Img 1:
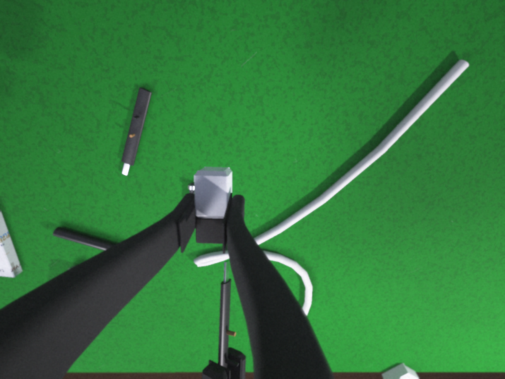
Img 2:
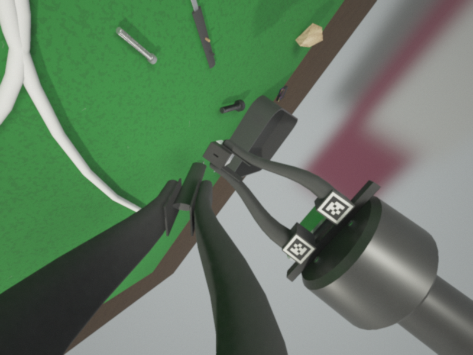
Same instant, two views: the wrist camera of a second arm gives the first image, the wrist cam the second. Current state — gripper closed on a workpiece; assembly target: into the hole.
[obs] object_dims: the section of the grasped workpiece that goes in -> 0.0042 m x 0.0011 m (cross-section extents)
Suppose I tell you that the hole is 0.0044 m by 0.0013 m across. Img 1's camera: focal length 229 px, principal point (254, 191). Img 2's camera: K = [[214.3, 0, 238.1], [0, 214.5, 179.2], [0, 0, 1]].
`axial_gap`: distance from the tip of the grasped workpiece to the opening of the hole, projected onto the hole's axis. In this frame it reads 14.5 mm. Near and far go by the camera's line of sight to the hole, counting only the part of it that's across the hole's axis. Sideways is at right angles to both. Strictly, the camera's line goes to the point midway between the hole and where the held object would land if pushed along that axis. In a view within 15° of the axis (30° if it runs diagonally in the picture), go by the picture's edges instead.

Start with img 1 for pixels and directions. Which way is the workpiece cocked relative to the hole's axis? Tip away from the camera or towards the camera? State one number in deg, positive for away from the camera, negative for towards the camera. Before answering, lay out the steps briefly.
Tip at (226, 261)
30 mm back along its center line: (224, 325)
If it were straight, that would be at (226, 315)
The difference has a component of 12.2 px towards the camera
At about 1.56 px/mm, that's 12.2 / 1.56 = 7.8 mm
Its tail end leans asin(7.8 / 30) = 15° that way, so its tip points away from the camera
So: +15

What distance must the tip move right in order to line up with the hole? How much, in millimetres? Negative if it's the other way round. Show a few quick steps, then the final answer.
Tip at (226, 261), hole at (214, 235)
Gap along the axis ≈ 14.5 mm
Pushed straight in, it lands at (227, 232)
Its miss has a component of 12.1 px right
Scale that way ≈ 2.22 px/mm
Offset = 12.1 / 2.22 = 5.5 mm
So: -5.5

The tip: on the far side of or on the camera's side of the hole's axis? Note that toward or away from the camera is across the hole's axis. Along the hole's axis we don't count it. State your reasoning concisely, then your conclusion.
Img 1: tip at (226, 261), hole at (214, 235)
Img 2: tip at (201, 160), hole at (215, 155)
Let g be the gap along the axis, d the offset away from img 1's camera, and s the offset to the right in img 1
s ≈ 5.4 mm
In img 1 it looks 12.1 mm out along the axis: 0.92 g - 0.4 d + 0.01 s = 12.1
In img 2 it looks -0.5 mm across the axis (down is positive): -0.9 d + 0.44 s = -0.5
Solving: g = 14.5 mm, d = 3.2 mm
So: far side

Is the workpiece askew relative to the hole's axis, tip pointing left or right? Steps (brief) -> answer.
Tip at (226, 261)
30 mm back along its center line: (224, 325)
If it were straight, that would be at (226, 315)
The difference has a component of 2.5 px left
At about 2.07 px/mm, that's 2.5 / 2.07 = 1.2 mm
Its tail end leans asin(1.2 / 30) = 2° that way, so its tip points right
So: right
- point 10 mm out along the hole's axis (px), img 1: (215, 256)
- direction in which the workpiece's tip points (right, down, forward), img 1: [0.03, -1.00, 0.05]
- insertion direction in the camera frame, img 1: [0.03, -0.98, -0.22]
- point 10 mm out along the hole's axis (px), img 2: (211, 157)
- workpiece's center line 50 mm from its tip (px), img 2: (188, 192)
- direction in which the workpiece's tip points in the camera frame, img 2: [-0.05, -0.36, 0.93]
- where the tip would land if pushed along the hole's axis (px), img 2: (207, 158)

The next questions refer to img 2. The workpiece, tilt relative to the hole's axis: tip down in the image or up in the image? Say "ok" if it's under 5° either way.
up
